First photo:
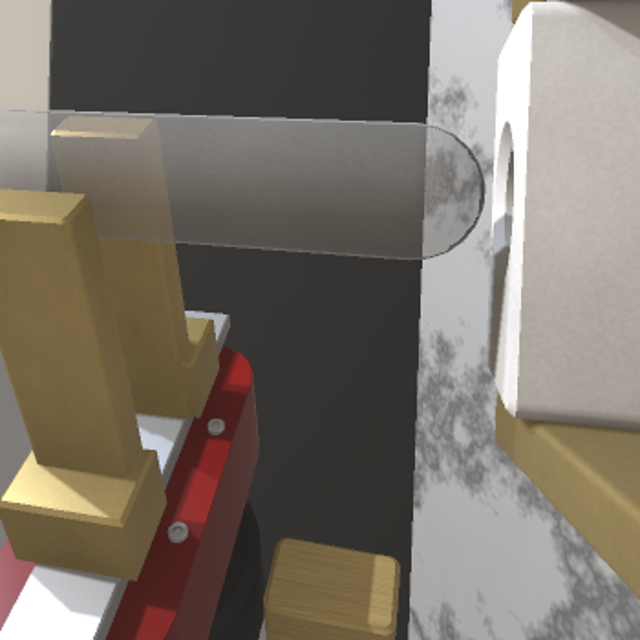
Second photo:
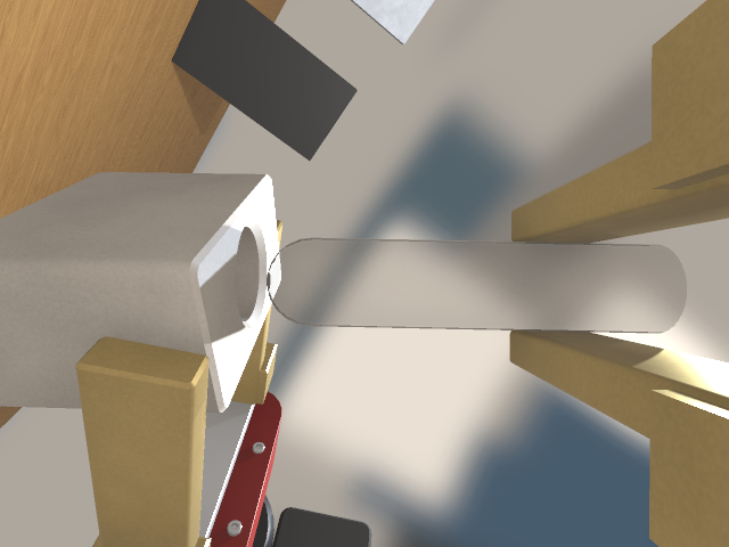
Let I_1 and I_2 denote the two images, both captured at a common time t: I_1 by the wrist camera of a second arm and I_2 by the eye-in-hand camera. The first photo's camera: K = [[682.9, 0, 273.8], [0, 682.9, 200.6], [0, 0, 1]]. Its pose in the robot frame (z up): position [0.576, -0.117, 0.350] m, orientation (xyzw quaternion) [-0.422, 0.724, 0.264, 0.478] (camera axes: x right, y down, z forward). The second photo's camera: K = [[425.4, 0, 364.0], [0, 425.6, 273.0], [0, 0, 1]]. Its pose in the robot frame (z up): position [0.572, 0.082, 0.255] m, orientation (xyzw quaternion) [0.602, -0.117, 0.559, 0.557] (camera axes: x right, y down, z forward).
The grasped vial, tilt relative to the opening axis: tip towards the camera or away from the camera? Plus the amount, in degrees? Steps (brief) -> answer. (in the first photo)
If it were straight, the grasped vial would be seen about 85° from end-on
It's seen about 85° from end-on
Its tail end leans 85 - 85 = 0°
So: 0°
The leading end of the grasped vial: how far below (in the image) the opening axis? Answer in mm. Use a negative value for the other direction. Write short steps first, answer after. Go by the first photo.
Tip at [483, 195], opening at [502, 204]
Gap along the axis ≈ 3.8 mm
Pushed straight in, it lands at [504, 196]
Its miss has a component of 8.4 px up in the image
Scale that way ≈ 5.39 px/mm
Offset = 8.4 / 5.39 = 1.6 mm
So: -1.6
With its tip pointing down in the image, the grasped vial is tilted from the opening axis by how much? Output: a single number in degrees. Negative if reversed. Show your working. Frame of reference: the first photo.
Tip at [483, 195]
50 mm back along its center line: [222, 181]
If it were straight, that would be at [223, 186]
The difference has a component of 4.8 px up in the image
At about 5.01 px/mm, that's 4.8 / 5.01 = 1.0 mm
Its tail end leans asin(1.0 / 50) = 1° that way, so its tip points down in the image
So: 1
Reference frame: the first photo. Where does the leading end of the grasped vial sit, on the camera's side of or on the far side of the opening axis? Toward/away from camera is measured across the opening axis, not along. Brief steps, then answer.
The first photo: tip at [483, 195], opening at [502, 204]
The second photo: tip at [268, 281], opening at [253, 274]
Let g be the gap along the axis, d the offset away from the first photo's camera, and s the offset downward in the first photo
s ≈ -1.6 mm
In the first photo it looks 3.4 mm out along the axis: 0.99 g + 0.11 d = 3.4
In the second photo it looks 1.9 mm across the axis (down is positive): -0.88 d + 0.47 s = 1.9
Solving: g = 3.8 mm, d = -3.0 mm
So: camera's side
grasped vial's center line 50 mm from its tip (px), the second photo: [439, 284]
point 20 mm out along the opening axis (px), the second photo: [322, 275]
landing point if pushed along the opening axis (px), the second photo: [255, 280]
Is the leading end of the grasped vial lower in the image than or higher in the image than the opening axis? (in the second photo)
lower
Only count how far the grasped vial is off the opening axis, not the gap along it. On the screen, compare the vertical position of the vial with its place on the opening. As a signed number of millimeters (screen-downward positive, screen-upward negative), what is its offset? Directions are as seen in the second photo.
+1.9 mm
